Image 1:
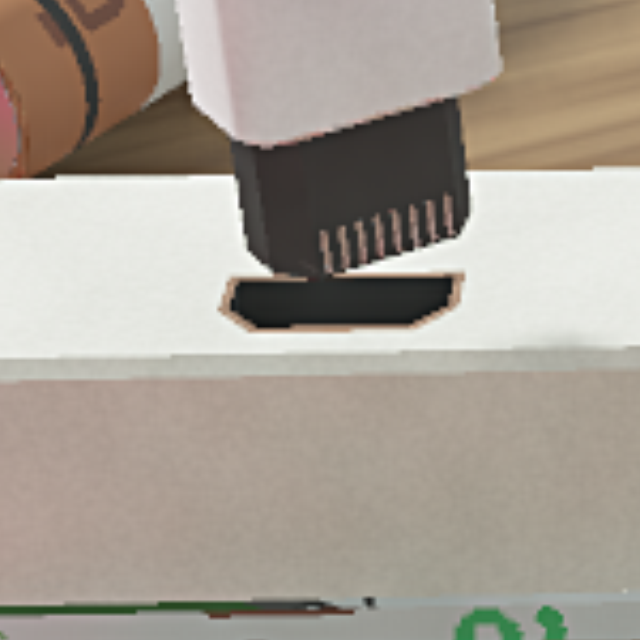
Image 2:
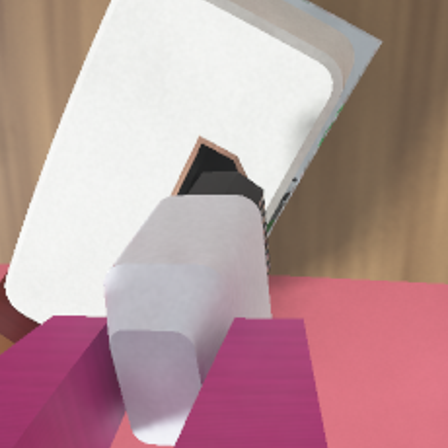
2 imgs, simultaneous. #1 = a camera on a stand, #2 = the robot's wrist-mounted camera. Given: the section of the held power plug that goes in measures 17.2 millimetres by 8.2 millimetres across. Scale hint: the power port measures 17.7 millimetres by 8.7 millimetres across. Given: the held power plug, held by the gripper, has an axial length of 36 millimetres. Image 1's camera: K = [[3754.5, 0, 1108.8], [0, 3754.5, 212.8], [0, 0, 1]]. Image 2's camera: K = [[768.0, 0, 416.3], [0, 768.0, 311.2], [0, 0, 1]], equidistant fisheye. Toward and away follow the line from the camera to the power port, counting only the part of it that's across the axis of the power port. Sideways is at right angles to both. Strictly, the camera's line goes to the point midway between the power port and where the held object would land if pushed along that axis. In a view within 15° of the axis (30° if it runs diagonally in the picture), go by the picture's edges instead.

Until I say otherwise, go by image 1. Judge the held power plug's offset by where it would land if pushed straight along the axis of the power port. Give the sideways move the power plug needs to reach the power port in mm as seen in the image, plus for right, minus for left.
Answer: -3 mm
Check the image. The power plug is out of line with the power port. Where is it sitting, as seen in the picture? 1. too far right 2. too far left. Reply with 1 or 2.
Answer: 1
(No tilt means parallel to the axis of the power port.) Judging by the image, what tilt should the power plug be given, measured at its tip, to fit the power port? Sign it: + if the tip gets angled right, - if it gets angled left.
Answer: -3°
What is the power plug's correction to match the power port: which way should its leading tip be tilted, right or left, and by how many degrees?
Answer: Left, 3 degrees
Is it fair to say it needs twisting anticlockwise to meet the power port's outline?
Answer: No
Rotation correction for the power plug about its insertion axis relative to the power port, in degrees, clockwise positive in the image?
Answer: +31
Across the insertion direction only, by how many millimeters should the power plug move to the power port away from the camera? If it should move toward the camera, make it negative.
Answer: +7 mm
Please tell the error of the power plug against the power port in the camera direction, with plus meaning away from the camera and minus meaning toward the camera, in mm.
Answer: -7 mm
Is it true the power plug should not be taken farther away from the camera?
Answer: No
